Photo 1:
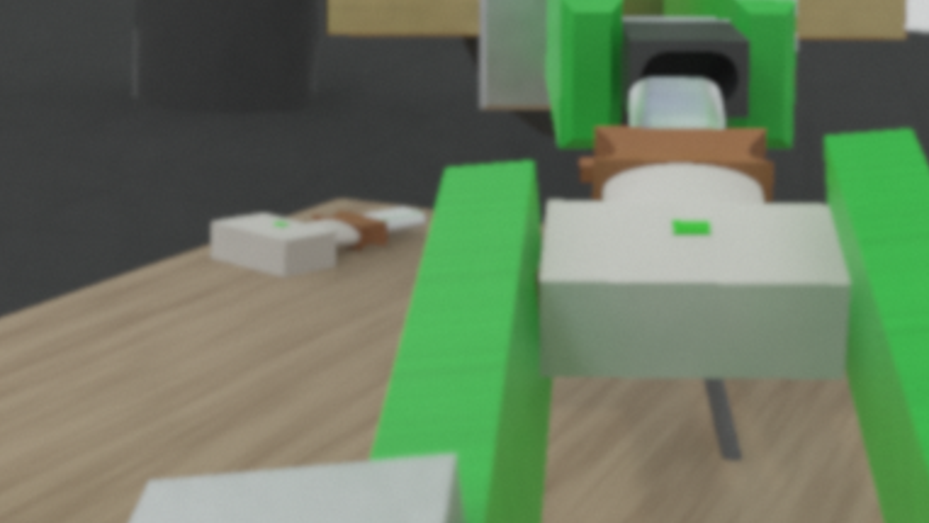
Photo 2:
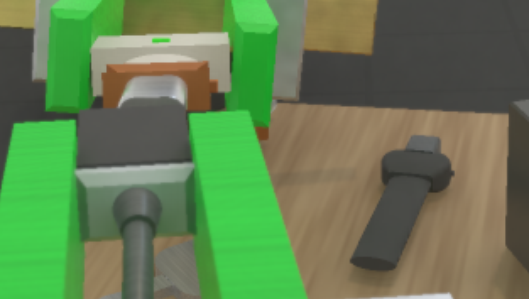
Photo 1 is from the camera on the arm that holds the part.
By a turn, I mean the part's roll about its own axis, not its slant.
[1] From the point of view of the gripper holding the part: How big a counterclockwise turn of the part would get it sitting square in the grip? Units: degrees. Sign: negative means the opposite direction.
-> 6
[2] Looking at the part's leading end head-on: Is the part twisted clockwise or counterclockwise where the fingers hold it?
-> counterclockwise
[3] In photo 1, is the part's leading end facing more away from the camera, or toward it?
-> away
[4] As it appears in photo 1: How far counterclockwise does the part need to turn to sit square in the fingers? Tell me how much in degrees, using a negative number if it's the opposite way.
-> 6
